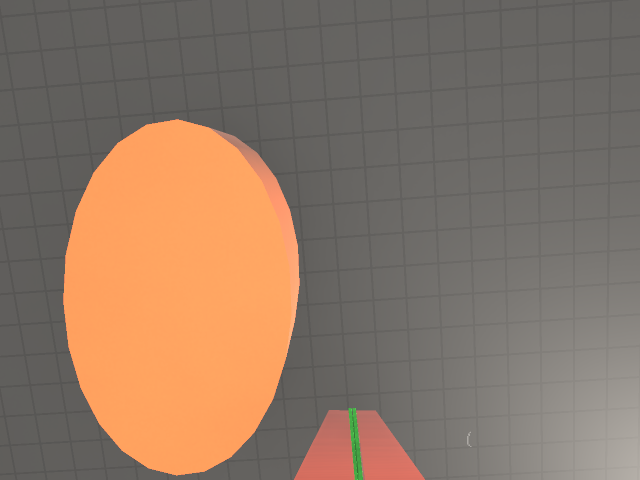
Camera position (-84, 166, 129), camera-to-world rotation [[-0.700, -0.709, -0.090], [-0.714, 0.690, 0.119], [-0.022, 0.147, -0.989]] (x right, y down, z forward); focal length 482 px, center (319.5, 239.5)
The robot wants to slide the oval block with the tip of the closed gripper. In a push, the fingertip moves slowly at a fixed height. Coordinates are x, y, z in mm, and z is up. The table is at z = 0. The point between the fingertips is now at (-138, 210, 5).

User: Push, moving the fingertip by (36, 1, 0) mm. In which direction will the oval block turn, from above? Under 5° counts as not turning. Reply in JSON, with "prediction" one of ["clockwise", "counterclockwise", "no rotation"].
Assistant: {"prediction": "no rotation"}
